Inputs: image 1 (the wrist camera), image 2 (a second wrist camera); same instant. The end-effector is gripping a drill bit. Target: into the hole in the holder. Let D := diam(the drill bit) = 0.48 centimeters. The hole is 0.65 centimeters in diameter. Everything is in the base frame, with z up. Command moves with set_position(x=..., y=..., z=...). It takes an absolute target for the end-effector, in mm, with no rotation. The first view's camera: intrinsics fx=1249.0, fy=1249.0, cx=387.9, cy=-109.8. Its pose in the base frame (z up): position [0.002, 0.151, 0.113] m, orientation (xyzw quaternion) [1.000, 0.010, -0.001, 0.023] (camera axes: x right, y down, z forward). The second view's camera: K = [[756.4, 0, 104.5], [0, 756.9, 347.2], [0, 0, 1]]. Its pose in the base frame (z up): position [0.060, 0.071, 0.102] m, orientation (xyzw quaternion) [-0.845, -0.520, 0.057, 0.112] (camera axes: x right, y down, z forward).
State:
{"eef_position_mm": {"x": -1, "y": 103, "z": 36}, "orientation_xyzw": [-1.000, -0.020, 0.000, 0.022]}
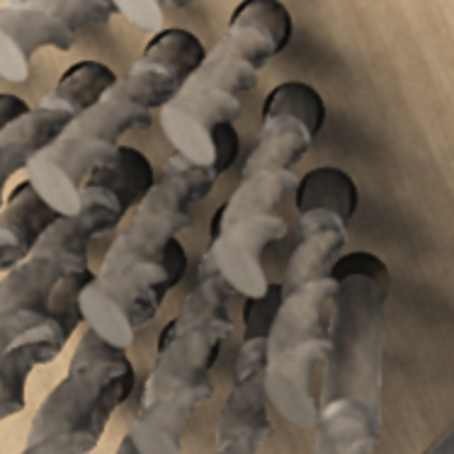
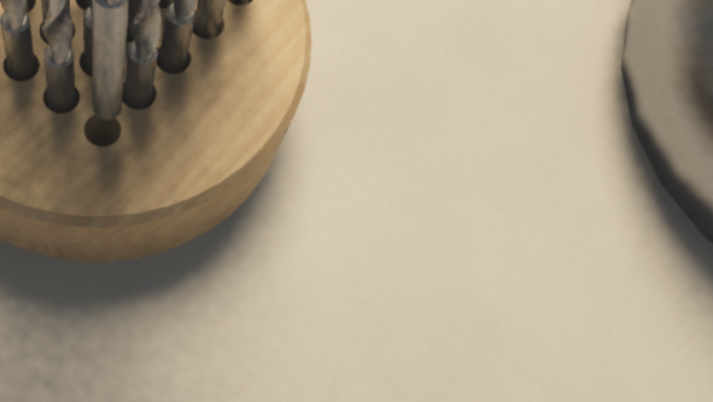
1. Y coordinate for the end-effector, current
103 mm
